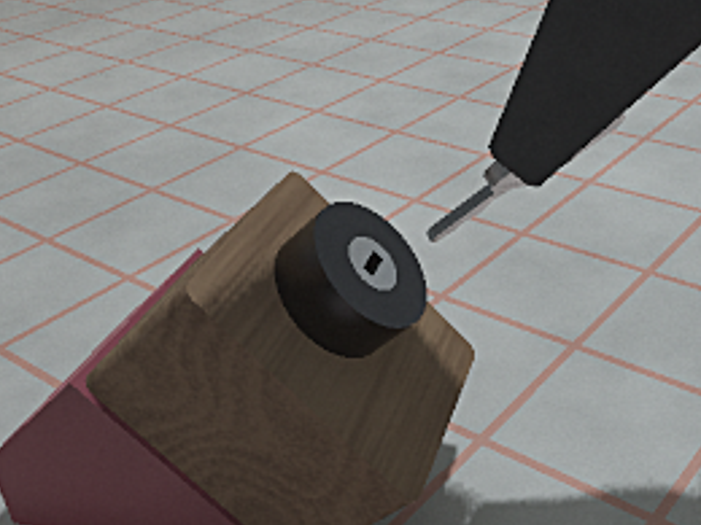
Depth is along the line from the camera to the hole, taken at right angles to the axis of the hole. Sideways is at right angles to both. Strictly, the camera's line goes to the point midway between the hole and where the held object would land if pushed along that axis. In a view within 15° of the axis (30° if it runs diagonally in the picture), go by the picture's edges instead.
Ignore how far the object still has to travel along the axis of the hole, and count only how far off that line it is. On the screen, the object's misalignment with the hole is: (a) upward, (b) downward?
(b) downward
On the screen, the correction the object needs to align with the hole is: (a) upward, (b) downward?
(a) upward
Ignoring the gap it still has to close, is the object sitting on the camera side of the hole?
Yes
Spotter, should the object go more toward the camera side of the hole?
No
